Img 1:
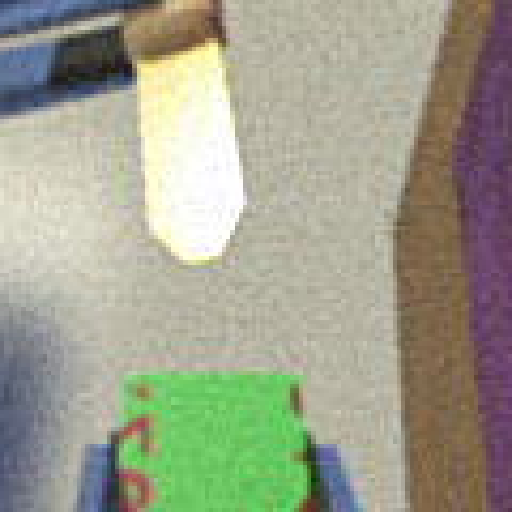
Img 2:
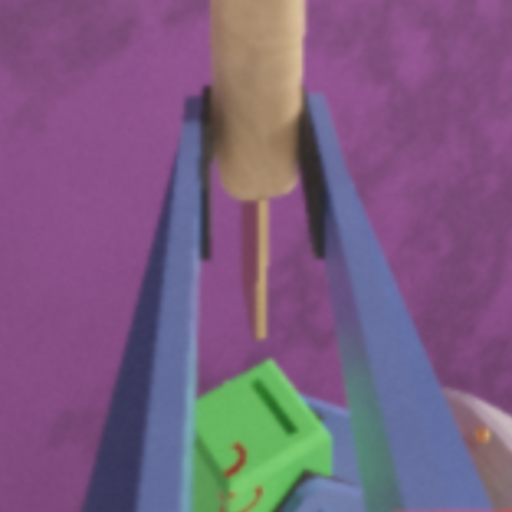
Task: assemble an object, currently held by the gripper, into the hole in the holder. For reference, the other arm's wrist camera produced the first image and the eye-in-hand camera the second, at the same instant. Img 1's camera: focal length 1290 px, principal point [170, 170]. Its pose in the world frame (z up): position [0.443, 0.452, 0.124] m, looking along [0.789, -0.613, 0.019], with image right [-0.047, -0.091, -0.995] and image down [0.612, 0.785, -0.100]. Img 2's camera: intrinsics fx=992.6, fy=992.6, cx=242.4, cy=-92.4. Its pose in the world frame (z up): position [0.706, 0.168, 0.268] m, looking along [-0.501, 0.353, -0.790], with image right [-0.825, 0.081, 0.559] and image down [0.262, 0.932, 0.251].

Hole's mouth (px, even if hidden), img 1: [208, 391]
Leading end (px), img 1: [203, 258]
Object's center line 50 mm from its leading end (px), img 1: [176, 42]
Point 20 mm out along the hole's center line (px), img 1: [206, 279]
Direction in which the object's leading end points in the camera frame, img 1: [0.09, 0.78, -0.62]
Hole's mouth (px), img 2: [273, 406]
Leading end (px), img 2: [252, 332]
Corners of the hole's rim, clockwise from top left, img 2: [248, 383], [259, 377], [299, 430], [288, 436]
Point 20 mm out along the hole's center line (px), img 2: [271, 344]
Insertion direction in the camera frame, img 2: [0.04, 0.90, 0.43]
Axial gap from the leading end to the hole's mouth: 27.3 mm
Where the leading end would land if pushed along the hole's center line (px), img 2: [256, 417]
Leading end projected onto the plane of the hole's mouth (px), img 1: [206, 406]
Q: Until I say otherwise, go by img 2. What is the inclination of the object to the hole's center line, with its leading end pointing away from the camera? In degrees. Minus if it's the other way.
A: 5
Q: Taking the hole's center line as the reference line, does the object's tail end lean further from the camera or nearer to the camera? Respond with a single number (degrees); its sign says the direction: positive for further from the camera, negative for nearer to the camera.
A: -5
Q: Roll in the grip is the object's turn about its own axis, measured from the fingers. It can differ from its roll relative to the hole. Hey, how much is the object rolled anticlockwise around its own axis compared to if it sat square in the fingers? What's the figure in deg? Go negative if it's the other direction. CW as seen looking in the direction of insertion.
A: 12
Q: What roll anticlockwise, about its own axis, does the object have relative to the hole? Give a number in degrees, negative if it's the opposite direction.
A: -19
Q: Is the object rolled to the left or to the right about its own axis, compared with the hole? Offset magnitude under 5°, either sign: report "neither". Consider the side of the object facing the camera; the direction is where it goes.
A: Left
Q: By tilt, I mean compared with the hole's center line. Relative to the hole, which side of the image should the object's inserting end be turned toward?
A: Right
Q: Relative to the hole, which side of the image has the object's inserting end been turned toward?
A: Left
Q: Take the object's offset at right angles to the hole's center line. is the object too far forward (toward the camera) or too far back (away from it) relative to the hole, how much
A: too far forward, 2.7 mm
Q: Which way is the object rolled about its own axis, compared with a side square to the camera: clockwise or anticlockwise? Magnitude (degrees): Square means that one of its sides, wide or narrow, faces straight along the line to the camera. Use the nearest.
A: Anticlockwise, 14°
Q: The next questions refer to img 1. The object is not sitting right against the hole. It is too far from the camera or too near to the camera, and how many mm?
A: Too far from the camera, by 4.8 mm.
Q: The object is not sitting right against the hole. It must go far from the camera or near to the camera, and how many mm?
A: Near to the camera, by 4.8 mm.
